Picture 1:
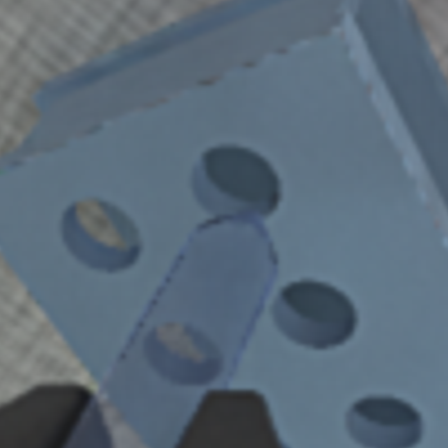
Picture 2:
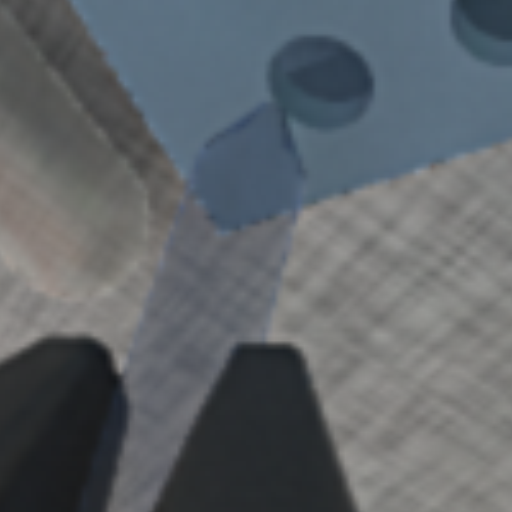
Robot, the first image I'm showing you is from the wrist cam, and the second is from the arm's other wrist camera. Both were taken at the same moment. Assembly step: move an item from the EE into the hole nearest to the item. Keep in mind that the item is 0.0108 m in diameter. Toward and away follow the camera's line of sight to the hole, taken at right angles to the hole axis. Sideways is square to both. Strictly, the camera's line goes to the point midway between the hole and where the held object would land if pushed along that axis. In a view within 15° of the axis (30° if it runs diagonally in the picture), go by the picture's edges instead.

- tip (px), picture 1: (252, 220)
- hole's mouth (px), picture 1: (235, 186)
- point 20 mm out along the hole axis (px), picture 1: (192, 283)
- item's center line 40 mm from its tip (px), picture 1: (143, 432)
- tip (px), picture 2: (271, 112)
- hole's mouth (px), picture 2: (320, 83)
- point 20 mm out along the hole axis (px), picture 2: (277, 194)
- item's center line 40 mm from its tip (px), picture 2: (175, 428)
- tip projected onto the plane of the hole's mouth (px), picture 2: (286, 78)
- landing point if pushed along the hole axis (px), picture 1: (264, 190)

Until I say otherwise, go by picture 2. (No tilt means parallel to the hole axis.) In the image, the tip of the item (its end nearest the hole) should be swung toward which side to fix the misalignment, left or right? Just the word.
right

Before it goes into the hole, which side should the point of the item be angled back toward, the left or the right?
It should be angled back toward the right.

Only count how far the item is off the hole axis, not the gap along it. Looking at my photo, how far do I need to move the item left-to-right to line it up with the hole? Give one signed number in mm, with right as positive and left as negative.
+4 mm

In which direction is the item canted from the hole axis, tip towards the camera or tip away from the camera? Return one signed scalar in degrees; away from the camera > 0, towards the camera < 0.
-5

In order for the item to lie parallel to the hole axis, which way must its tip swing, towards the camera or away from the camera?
away

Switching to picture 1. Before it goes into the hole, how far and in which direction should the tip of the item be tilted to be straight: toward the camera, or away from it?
5° toward the camera

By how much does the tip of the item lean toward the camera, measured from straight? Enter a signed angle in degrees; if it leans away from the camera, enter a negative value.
-5°
